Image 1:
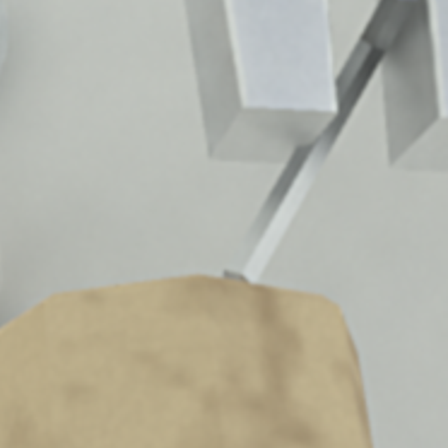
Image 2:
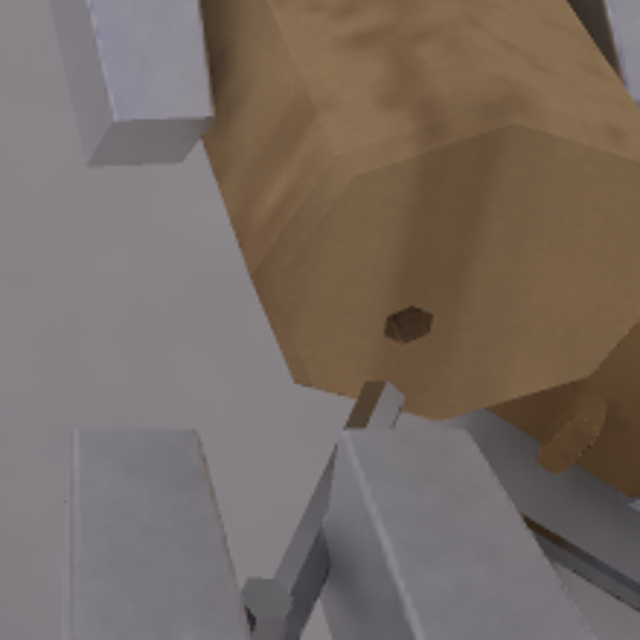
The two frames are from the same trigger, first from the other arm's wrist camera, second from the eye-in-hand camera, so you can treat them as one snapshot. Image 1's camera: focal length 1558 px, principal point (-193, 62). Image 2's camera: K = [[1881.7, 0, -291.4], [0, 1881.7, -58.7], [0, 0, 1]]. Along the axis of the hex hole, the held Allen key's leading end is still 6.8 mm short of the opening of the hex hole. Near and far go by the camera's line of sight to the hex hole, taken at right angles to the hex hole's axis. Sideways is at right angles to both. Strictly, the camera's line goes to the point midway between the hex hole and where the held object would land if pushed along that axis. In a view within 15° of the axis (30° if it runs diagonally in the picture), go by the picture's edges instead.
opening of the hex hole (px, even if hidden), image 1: (202, 354)
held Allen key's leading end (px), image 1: (237, 282)
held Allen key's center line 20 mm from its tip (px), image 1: (330, 118)
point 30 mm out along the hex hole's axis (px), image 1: (168, 60)
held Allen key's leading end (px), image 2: (384, 394)
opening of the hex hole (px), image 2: (408, 325)
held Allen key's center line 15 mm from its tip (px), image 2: (319, 536)
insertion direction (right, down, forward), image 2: [-0.01, -0.55, 0.83]
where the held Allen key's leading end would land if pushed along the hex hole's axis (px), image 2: (356, 327)
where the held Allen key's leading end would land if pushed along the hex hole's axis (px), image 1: (246, 354)
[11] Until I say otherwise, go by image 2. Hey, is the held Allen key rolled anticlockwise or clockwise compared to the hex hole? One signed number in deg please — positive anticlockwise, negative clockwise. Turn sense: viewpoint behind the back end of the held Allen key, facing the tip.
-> -1
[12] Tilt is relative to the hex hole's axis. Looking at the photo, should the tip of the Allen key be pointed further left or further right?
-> It should be pointed further left.
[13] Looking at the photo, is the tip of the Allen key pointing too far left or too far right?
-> It's pointing too far right.
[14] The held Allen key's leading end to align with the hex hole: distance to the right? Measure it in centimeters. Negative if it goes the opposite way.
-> 0.36
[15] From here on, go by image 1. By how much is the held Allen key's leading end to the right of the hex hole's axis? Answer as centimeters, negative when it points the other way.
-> 0.38
